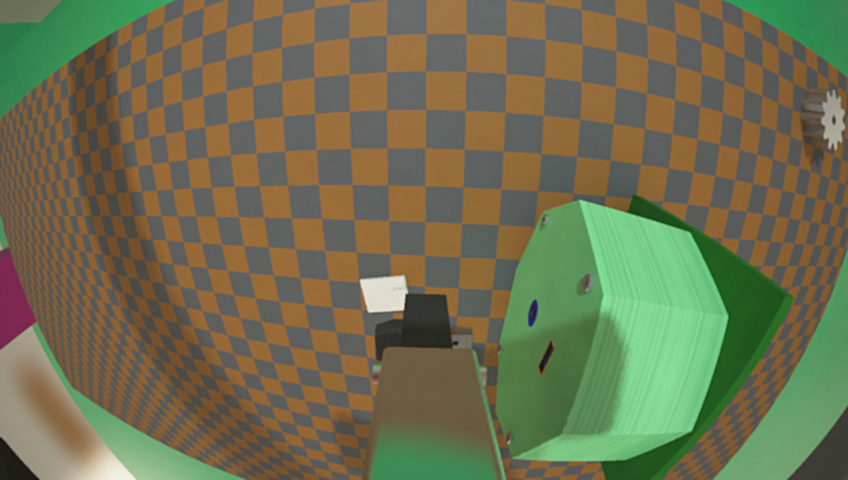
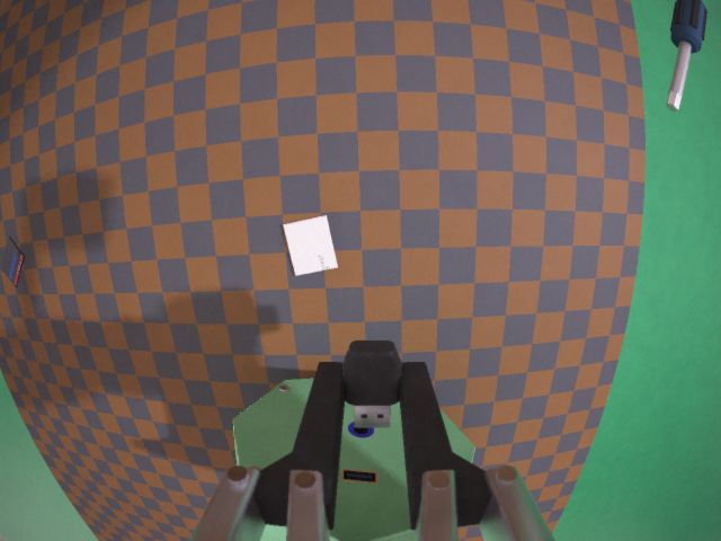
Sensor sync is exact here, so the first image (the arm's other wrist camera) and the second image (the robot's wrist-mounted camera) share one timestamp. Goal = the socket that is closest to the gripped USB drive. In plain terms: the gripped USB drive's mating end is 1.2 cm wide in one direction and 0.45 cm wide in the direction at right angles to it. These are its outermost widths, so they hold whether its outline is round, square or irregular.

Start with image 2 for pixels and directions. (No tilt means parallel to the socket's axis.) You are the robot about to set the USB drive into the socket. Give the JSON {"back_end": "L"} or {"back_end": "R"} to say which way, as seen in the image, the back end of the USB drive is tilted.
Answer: {"back_end": "L"}

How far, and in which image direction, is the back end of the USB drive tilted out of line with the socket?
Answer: 7.4° to the left

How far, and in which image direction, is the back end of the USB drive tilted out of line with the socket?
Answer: 7.4° to the left

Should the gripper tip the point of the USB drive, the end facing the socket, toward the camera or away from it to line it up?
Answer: Toward the camera

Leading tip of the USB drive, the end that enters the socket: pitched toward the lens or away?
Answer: Away

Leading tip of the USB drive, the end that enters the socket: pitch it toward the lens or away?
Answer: Toward the lens

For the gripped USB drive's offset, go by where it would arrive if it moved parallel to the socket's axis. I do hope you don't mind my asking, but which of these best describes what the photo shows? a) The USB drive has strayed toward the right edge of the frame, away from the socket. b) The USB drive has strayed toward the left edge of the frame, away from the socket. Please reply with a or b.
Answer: a

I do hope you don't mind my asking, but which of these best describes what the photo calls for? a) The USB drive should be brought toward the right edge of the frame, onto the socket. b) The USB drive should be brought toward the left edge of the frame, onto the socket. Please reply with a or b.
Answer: b
